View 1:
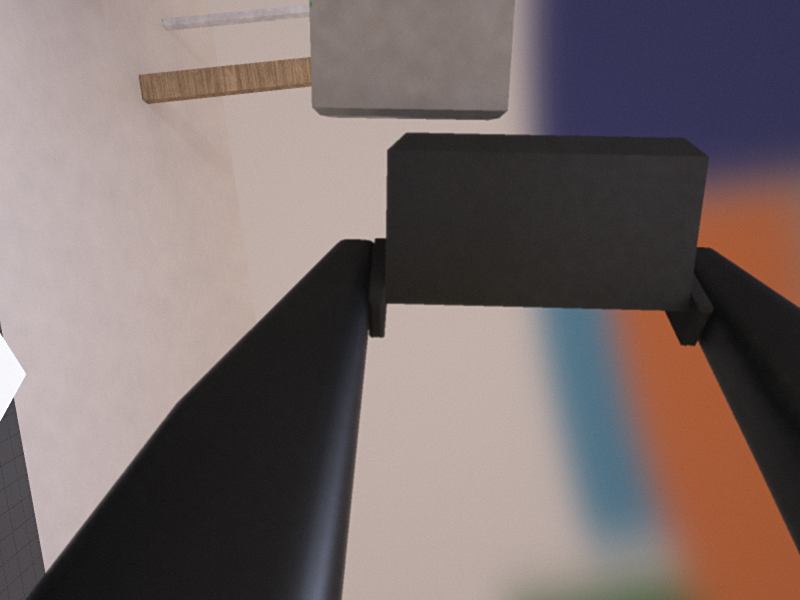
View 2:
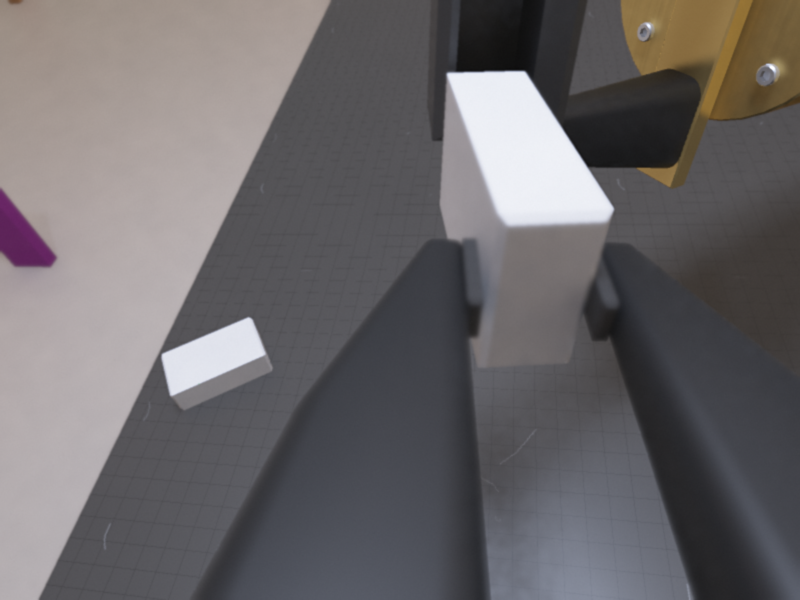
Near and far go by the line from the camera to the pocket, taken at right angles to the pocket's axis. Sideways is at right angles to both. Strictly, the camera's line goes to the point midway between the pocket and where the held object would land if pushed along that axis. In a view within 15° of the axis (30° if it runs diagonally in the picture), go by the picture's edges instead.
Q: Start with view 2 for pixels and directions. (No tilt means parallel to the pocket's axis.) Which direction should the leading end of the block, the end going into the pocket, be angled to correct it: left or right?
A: right
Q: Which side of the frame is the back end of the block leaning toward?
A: Right
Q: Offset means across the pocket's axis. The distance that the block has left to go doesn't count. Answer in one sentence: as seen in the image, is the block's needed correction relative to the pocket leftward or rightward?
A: Its needed correction is rightward.
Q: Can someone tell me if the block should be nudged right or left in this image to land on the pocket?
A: It should be nudged right.
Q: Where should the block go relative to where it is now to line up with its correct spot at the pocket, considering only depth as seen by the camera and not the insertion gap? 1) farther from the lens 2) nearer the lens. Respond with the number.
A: 2
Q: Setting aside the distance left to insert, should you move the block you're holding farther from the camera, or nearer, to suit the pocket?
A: Nearer
